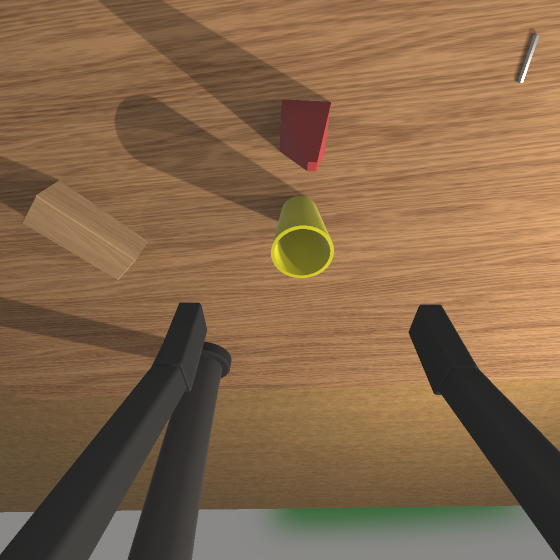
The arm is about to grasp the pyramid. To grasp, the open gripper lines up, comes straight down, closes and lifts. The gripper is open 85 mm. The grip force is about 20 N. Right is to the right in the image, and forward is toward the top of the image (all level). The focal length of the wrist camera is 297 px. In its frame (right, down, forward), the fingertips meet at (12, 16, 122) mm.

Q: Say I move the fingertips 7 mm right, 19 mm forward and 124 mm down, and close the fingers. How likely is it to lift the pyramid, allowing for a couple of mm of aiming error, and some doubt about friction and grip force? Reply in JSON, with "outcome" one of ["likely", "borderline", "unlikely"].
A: {"outcome": "borderline"}

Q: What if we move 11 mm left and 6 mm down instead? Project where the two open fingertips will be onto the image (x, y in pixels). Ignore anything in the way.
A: (182, 306) and (382, 308)

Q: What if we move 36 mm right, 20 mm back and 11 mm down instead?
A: (290, 329) and (469, 331)
